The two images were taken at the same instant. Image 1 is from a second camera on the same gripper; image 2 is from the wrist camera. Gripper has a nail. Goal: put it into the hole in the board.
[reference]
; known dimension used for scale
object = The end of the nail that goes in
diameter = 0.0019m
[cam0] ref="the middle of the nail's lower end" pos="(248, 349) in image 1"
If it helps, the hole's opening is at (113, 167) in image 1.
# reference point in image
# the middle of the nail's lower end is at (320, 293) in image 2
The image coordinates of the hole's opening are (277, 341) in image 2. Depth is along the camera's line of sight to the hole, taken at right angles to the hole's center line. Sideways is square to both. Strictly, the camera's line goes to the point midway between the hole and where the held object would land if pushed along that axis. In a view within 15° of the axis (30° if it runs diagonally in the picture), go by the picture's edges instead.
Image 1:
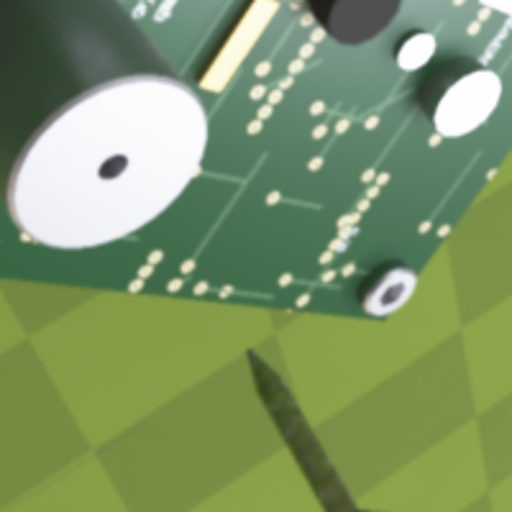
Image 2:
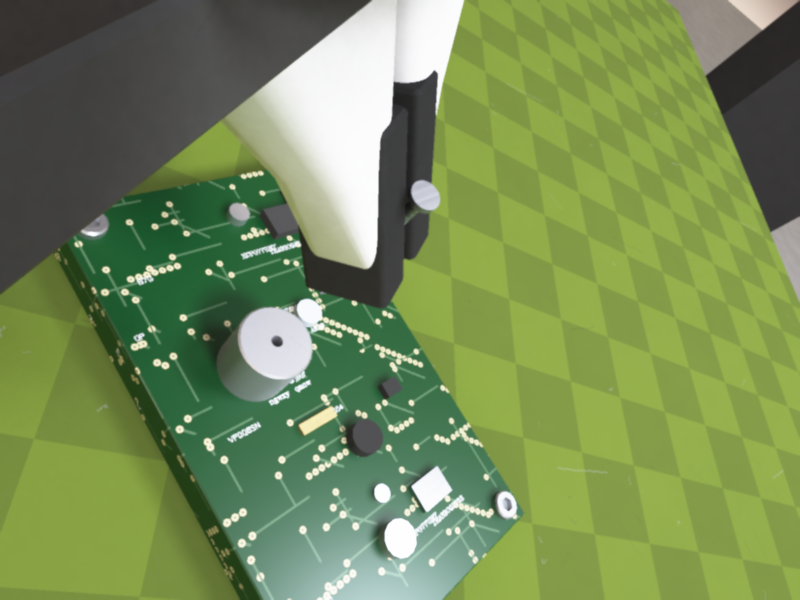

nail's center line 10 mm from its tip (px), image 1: (325, 481)
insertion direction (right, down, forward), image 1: [-0.56, -0.57, 0.60]
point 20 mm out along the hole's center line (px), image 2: (320, 295)
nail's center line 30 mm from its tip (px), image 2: (398, 220)
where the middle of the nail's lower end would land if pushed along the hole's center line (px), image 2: (278, 338)
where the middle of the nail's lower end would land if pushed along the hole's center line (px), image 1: (111, 161)
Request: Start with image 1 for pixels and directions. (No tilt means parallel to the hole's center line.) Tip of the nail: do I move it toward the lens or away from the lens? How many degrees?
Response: Away from the lens, 9°
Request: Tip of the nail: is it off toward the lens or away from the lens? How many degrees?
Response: Toward the lens, 9°
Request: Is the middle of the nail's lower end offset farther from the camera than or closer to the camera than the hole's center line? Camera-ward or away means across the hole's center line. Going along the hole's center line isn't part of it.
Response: closer
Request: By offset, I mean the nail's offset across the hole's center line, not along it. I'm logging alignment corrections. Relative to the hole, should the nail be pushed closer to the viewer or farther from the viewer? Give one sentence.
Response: It should be pushed farther from the viewer.
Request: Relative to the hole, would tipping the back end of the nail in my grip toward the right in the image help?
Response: Yes
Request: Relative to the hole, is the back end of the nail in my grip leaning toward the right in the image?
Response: No
